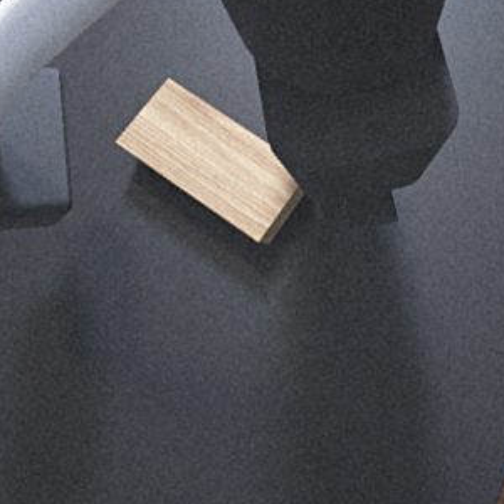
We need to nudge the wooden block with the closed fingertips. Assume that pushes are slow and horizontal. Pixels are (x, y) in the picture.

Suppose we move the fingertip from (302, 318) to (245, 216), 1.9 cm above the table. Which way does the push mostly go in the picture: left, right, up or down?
up

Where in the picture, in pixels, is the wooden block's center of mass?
(219, 161)

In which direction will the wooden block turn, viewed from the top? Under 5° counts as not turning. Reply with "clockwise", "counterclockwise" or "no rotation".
no rotation
